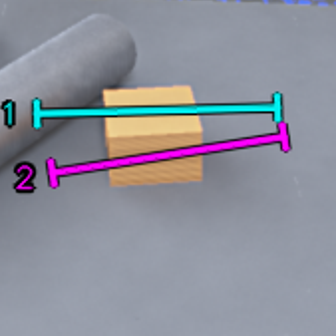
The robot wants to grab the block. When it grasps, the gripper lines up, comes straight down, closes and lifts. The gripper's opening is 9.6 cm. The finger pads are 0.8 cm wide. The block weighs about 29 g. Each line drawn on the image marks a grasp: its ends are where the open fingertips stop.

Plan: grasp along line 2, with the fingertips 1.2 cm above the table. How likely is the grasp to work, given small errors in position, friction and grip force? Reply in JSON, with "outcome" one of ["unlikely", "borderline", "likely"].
{"outcome": "likely"}
